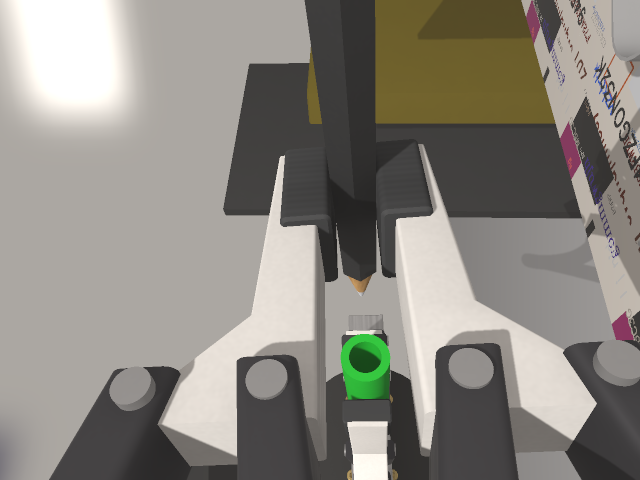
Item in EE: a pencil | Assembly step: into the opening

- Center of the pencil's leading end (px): [361, 294]
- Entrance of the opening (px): [365, 357]
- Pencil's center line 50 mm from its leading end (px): [353, 182]
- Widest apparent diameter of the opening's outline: 33 px
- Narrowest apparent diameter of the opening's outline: 31 px
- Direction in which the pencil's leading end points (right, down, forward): [0.10, 0.47, 0.88]
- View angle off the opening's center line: 20°
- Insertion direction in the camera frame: [0.10, 0.55, 0.83]
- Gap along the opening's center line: 32 mm
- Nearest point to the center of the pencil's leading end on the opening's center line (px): [361, 311]
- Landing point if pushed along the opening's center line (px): [365, 342]
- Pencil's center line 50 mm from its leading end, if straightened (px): [351, 161]
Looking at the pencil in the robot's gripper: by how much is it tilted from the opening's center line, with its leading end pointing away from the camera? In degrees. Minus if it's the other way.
5
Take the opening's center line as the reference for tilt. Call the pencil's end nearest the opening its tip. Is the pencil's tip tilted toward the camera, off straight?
No.
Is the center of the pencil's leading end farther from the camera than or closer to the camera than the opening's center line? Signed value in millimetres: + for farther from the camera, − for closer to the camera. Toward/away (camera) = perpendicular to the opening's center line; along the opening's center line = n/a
5
